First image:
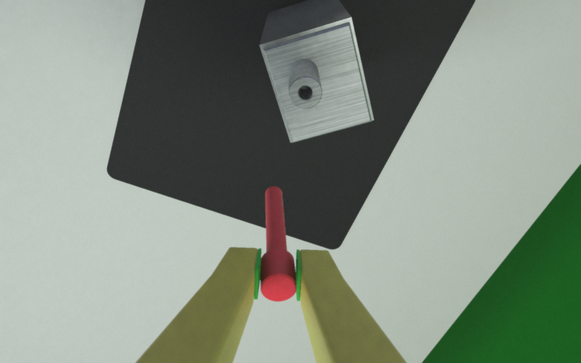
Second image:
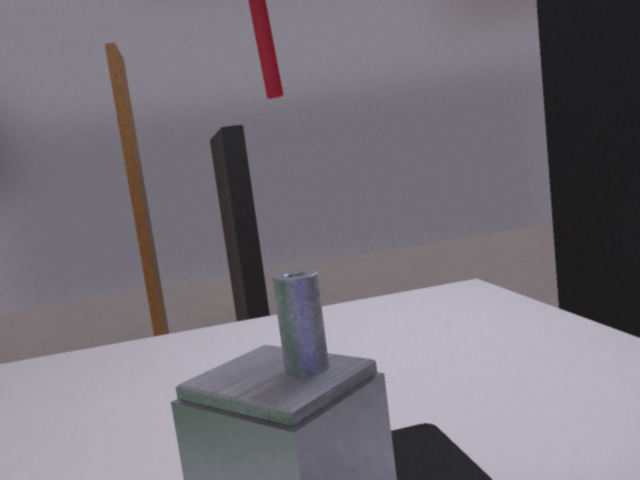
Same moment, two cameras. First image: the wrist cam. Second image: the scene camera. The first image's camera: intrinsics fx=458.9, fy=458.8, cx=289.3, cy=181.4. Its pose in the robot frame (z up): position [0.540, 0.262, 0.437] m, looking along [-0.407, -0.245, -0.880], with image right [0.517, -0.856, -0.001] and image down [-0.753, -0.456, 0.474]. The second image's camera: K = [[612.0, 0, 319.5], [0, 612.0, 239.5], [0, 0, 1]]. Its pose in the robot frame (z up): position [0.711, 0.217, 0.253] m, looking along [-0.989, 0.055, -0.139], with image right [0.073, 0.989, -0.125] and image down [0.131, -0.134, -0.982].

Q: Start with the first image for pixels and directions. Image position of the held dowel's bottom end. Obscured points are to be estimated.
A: (273, 193)

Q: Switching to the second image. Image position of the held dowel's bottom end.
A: (275, 97)

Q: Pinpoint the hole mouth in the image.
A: (294, 274)

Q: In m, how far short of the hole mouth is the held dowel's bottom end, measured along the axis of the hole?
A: 0.0681 m

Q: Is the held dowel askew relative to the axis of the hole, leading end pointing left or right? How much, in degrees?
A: right, 3°

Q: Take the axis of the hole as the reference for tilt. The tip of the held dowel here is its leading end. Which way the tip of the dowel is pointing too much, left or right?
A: It points too much to the right.

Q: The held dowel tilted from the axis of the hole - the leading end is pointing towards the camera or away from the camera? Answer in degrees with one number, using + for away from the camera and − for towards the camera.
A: 1

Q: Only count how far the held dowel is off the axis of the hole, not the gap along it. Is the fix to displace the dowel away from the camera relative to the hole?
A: No

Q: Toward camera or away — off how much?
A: 24.4 mm away from the camera.

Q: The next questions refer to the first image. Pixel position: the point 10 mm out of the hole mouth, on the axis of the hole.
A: (306, 99)

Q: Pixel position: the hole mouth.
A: (305, 93)

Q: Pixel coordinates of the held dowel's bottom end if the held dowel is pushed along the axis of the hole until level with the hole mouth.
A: (277, 129)

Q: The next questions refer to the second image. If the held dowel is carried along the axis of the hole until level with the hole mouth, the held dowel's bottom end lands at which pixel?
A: (297, 262)

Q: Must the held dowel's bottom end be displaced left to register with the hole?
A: yes

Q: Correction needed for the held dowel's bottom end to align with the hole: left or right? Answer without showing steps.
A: left

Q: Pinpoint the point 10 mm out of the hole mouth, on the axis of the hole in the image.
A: (291, 248)

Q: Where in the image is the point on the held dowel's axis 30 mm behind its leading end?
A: (260, 21)

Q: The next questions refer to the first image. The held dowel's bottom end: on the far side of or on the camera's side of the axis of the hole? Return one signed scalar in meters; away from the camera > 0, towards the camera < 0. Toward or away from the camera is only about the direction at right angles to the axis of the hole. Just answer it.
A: 0.0197

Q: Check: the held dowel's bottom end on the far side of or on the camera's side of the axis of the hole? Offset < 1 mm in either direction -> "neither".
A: far side

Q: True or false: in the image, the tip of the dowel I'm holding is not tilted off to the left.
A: False

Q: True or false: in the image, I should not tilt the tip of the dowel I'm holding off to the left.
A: True
